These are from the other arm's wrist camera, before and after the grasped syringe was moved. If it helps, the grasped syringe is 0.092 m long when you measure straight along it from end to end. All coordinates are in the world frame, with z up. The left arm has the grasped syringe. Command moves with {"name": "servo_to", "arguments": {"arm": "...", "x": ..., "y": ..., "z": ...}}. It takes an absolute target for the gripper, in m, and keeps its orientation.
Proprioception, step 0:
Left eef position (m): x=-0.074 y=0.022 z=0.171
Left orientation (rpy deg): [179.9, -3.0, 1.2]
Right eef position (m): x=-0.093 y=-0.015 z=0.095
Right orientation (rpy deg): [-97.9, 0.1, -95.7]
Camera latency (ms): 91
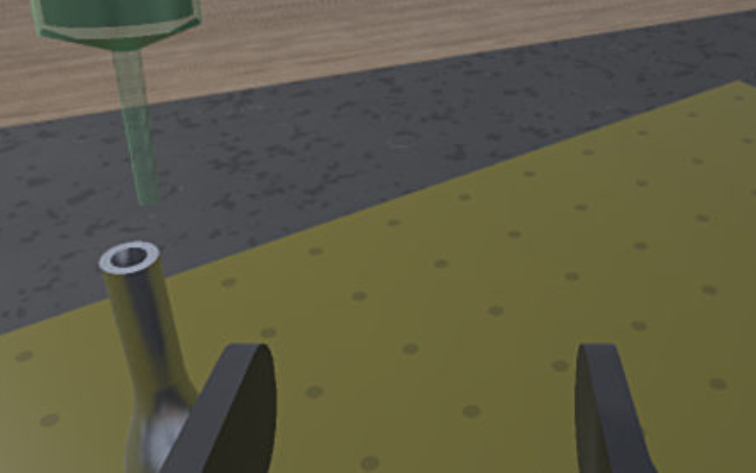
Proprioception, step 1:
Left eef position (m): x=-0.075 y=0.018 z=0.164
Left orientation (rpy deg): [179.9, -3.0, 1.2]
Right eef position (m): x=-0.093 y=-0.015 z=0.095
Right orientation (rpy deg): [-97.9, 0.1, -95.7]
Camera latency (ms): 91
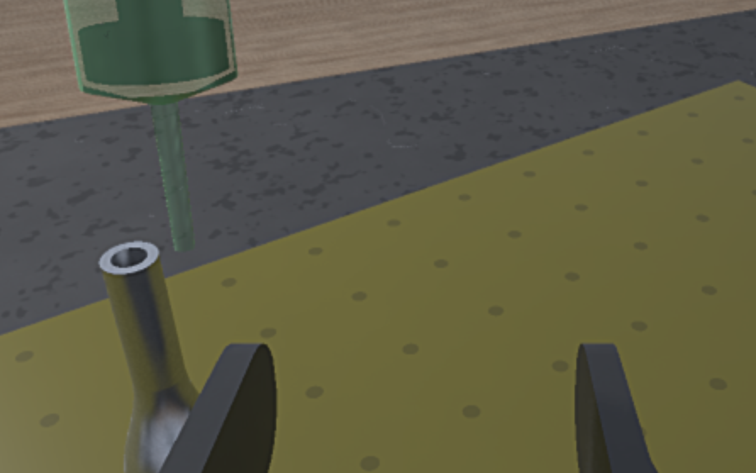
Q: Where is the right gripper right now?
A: x=-0.093 y=-0.015 z=0.095

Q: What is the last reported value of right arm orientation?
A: [-97.9, 0.1, -95.7]
